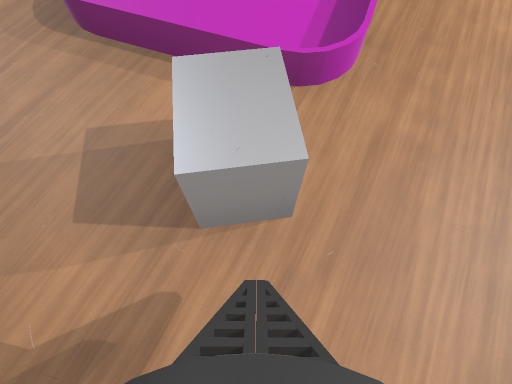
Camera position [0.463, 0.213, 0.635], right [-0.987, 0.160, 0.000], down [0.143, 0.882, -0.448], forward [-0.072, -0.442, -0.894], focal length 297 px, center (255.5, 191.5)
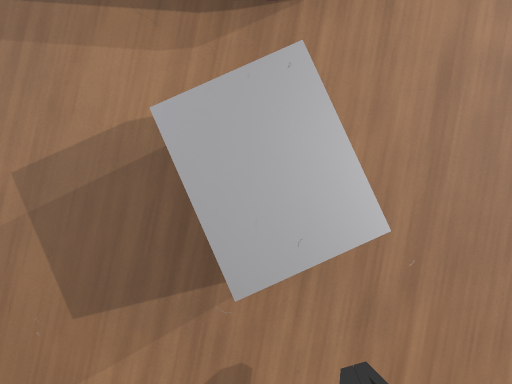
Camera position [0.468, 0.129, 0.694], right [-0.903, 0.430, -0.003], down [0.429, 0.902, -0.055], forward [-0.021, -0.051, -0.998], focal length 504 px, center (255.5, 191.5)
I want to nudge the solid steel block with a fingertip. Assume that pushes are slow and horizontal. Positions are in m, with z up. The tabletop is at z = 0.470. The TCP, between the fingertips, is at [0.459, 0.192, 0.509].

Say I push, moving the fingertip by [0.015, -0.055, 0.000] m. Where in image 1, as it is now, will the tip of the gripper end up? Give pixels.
[208, 175]

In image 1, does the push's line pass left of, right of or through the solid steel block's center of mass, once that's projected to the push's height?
Left of it

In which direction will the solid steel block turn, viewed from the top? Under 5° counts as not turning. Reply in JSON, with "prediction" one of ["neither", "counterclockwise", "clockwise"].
{"prediction": "clockwise"}
